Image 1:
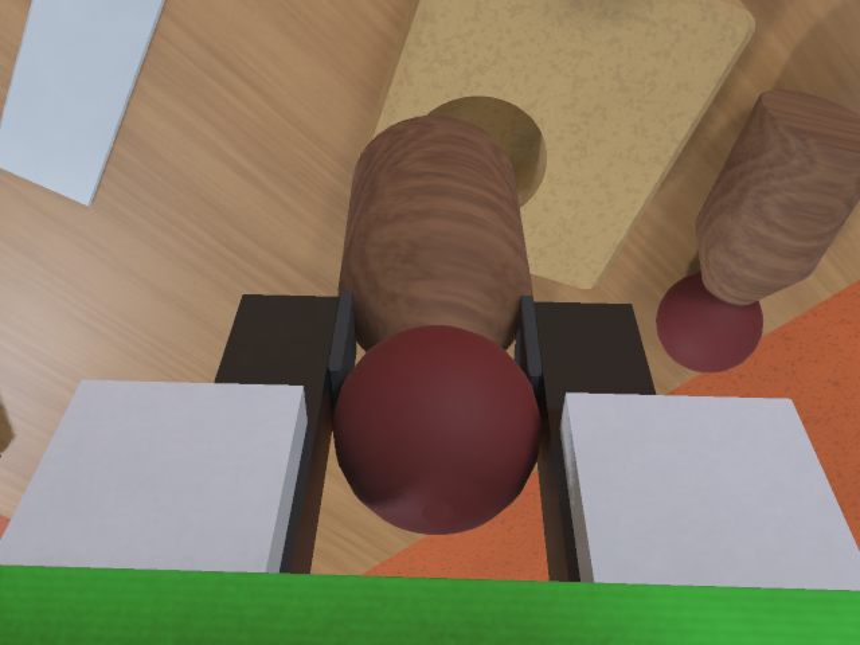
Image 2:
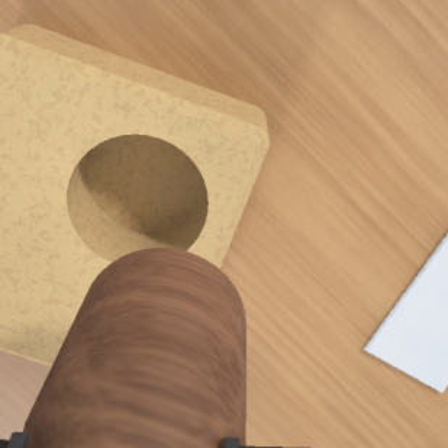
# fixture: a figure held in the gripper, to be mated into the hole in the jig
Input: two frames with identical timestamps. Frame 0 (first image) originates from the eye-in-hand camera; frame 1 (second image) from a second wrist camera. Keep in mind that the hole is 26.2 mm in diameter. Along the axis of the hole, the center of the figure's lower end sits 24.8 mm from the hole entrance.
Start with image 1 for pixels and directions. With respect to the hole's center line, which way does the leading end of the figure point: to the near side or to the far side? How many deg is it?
Near side, 1°
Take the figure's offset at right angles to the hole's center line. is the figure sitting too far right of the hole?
no
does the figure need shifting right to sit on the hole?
yes
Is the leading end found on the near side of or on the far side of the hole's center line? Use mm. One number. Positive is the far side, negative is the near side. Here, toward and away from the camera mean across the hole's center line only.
-10
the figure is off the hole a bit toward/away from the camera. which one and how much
toward, 10 mm
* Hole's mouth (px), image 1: [475, 163]
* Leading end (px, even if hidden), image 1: [433, 188]
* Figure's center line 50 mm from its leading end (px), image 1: [436, 433]
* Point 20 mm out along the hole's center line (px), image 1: [479, 222]
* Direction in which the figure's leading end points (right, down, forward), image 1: [0.00, -0.65, 0.76]
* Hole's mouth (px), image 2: [137, 202]
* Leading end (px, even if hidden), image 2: [164, 322]
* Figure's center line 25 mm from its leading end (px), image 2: [136, 441]
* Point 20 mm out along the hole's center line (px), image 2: [118, 251]
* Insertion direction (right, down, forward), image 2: [0.01, -0.23, 0.97]
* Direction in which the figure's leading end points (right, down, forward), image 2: [0.03, -0.21, 0.98]
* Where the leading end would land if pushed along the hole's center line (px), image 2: [178, 249]
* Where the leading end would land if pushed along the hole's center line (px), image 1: [434, 116]
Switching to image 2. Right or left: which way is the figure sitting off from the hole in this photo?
right
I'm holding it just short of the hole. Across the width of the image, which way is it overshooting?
To the right.
